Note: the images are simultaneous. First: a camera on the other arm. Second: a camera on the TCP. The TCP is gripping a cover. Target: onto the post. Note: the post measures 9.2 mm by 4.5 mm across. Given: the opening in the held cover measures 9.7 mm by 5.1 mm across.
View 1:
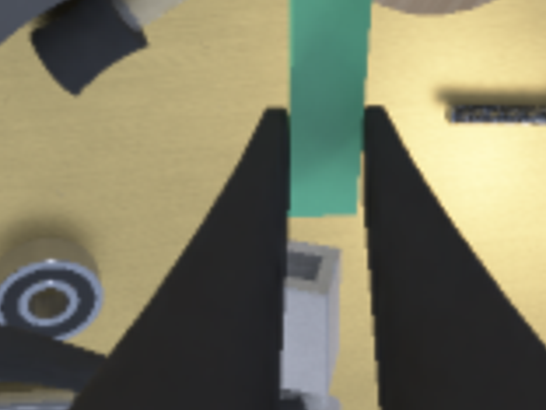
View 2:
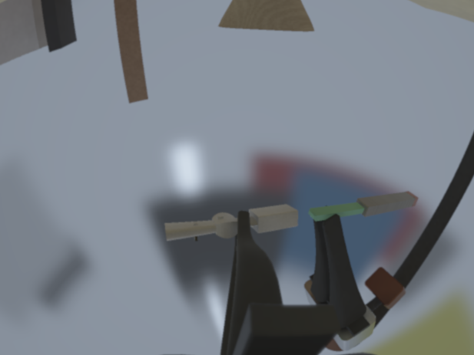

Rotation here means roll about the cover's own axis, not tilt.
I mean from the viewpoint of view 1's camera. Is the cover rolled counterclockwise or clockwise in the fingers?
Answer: Clockwise
